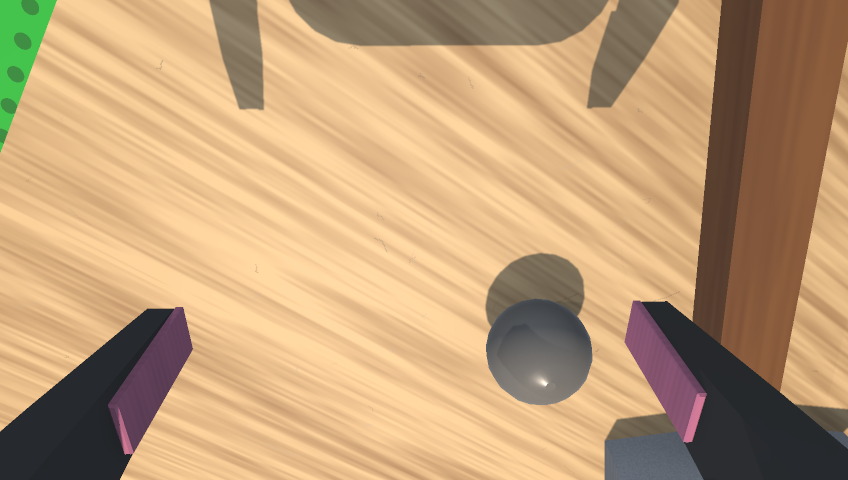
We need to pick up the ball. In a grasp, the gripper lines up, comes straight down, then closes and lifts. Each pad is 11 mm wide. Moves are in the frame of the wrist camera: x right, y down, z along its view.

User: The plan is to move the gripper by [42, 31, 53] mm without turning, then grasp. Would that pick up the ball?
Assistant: No

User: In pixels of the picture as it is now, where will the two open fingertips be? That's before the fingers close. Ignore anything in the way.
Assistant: [406, 403] and [700, 397]

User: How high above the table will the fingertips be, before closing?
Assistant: 32 mm
